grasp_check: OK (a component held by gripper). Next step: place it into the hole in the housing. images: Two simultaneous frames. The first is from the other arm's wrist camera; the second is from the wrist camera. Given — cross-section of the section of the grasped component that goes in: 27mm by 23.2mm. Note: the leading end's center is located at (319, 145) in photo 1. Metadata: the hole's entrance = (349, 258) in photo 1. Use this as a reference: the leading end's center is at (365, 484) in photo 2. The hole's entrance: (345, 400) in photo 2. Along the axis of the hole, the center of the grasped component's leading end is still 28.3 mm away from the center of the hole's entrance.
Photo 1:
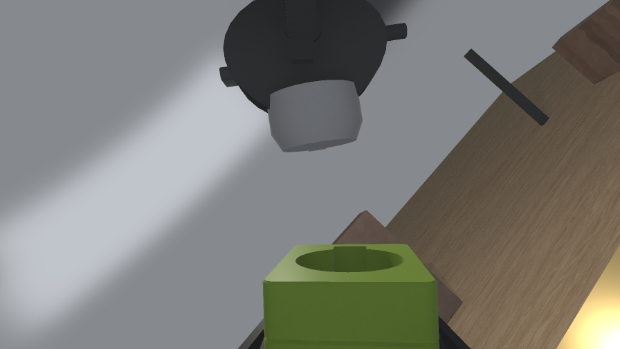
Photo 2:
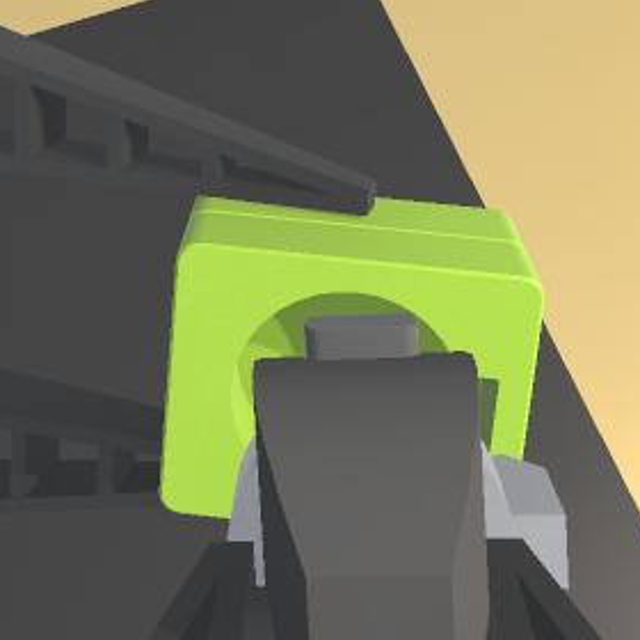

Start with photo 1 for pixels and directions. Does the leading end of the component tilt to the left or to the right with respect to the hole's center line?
right
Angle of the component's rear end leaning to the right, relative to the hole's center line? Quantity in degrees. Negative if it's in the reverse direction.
-7
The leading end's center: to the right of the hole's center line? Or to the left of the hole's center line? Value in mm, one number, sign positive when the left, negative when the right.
6.4
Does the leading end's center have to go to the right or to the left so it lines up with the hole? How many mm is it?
right, 6.4 mm
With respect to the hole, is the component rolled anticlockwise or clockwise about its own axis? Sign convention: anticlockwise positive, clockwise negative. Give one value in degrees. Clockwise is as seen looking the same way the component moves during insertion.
9
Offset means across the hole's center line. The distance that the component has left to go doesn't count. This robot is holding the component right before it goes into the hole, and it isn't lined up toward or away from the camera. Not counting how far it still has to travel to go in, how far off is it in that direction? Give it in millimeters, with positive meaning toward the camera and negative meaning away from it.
-1.1 mm
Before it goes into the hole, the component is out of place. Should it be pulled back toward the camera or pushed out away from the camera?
Pulled back
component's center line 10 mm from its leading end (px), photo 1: (313, 106)
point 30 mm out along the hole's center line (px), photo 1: (345, 137)
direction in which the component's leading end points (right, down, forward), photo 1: [0.15, 0.99, -0.02]
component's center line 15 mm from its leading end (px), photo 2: (372, 566)
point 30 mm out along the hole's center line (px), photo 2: (351, 558)
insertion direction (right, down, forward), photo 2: [0.09, -0.20, 0.97]
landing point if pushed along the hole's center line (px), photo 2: (357, 348)
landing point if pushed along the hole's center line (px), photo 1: (323, 258)
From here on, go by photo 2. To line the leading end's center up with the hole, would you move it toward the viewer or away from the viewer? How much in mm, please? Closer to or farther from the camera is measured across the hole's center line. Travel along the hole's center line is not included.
away, 6.3 mm
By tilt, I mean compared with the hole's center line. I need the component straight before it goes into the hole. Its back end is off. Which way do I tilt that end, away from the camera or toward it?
Away from the camera.
